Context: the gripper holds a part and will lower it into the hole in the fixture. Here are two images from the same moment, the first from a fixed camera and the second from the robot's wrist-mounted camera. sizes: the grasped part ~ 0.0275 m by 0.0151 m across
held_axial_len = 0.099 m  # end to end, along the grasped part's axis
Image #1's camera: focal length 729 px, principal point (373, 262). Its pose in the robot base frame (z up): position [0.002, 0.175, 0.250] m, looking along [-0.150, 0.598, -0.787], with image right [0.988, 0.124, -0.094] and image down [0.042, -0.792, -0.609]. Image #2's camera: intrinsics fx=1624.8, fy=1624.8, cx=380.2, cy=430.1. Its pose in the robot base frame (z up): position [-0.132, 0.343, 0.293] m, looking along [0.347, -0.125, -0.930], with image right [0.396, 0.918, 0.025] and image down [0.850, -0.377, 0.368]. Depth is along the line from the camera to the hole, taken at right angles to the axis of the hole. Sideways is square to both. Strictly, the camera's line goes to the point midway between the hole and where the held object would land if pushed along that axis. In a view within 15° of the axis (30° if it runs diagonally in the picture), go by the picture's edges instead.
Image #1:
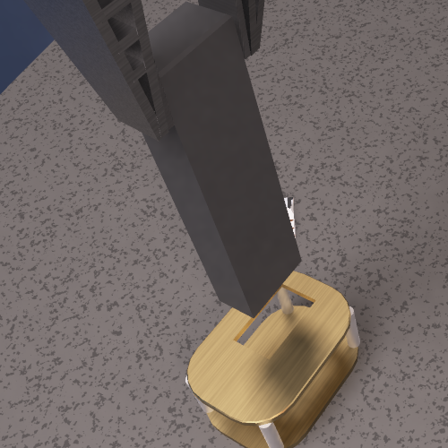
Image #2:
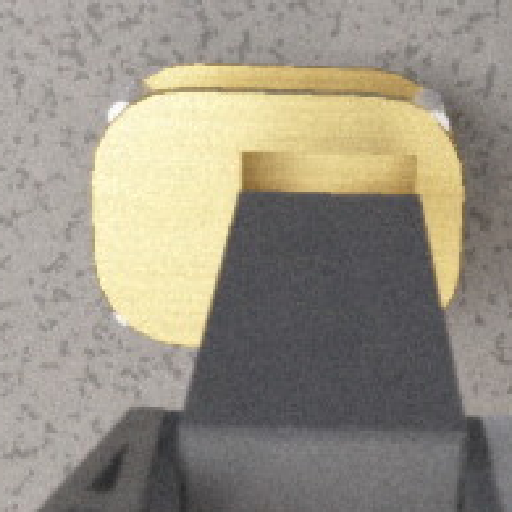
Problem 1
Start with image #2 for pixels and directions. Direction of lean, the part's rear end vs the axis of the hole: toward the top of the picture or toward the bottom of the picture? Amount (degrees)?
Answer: 0°
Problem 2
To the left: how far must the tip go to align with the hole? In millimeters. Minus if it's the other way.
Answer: 0.2
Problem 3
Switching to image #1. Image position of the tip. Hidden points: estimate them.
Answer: (261, 281)
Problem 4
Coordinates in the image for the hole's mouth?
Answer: (275, 319)
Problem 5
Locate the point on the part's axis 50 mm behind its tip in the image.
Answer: (224, 181)
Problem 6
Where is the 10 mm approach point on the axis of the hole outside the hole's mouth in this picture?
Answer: (269, 304)
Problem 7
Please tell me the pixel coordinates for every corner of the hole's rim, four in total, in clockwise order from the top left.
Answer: (280, 282), (316, 300), (269, 359), (233, 339)
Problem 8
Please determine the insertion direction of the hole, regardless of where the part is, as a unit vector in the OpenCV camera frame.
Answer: [0.09, 0.61, 0.79]
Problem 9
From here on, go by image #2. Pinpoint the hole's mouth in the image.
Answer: (327, 203)
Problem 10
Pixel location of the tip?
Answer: (328, 239)
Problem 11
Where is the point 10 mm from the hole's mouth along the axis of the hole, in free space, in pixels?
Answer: (327, 218)
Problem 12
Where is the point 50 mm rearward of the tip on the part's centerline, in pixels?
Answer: (326, 342)
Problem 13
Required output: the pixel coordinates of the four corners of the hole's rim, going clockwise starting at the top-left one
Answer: (239, 150), (417, 155), (413, 254), (239, 250)
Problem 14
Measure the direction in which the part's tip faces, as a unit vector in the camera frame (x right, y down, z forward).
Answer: [-0.02, -0.37, 0.93]
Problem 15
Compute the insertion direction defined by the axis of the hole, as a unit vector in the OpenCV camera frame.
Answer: [-0.02, -0.37, 0.93]
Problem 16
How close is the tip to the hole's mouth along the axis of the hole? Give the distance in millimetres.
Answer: 23.5 mm
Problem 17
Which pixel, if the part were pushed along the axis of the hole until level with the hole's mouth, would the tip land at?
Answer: (329, 202)
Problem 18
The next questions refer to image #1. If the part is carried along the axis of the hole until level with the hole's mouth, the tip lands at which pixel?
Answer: (275, 319)
